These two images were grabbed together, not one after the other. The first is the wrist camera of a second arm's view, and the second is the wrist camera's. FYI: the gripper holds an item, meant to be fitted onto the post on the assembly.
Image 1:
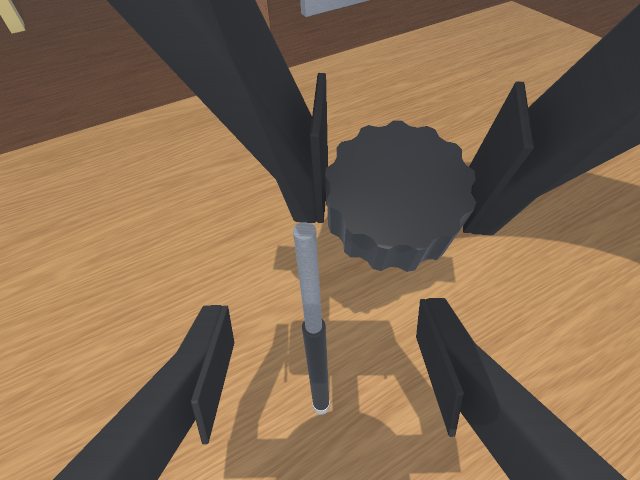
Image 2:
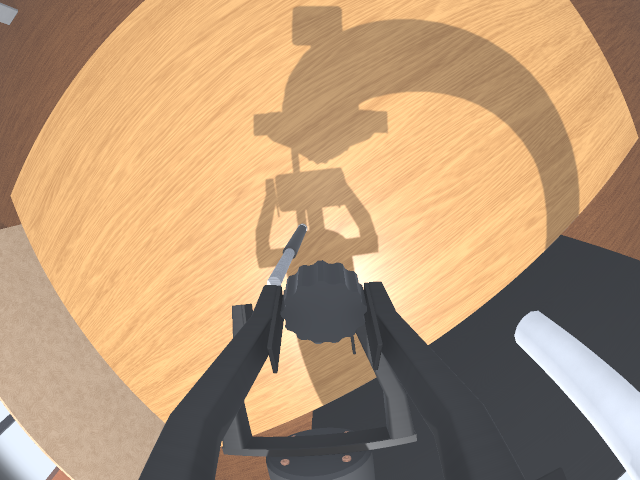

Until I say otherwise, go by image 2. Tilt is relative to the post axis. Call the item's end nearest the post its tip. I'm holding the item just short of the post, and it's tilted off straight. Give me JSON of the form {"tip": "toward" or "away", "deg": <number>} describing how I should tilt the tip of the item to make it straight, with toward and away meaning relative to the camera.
{"tip": "away", "deg": 15.0}
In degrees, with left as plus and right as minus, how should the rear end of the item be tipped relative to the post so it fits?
+6.3°
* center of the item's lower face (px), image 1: (391, 209)
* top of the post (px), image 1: (304, 230)
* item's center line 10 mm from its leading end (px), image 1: (397, 189)
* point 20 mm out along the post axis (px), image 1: (299, 176)
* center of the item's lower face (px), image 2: (323, 293)
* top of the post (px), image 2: (273, 283)
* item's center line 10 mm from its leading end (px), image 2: (323, 309)
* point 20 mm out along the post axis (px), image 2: (265, 300)
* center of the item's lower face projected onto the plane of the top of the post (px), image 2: (323, 284)
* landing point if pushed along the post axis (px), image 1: (387, 237)
